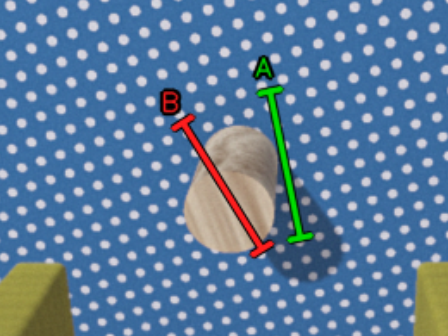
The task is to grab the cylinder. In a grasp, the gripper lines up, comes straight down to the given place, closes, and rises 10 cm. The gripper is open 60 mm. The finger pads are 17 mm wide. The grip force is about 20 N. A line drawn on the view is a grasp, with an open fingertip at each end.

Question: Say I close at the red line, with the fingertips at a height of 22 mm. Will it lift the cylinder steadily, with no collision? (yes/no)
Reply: yes
